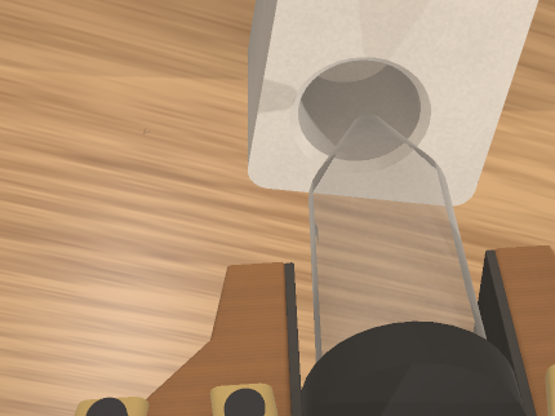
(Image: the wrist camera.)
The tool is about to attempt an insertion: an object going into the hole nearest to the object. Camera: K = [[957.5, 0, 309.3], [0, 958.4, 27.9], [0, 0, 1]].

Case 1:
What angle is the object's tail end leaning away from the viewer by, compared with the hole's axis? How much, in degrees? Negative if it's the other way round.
-3
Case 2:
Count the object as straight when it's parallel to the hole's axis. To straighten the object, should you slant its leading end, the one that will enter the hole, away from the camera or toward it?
toward
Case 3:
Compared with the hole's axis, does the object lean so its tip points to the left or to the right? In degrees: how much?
1° right
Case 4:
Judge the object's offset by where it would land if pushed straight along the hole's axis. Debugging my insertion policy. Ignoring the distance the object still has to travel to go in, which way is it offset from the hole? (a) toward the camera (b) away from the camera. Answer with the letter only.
a
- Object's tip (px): (367, 127)
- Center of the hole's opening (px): (360, 117)
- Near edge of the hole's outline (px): (351, 66)
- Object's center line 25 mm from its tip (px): (382, 223)
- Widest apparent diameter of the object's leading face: 31 px
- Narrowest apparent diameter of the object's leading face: 26 px
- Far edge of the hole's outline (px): (368, 165)
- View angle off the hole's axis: 36°
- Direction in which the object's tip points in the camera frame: [-0.03, -0.47, 0.88]
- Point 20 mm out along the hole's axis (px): (372, 190)
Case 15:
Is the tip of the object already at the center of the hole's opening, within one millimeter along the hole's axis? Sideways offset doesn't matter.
No
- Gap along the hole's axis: 8.0 mm
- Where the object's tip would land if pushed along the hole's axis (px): (363, 100)
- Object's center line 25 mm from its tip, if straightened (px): (385, 228)
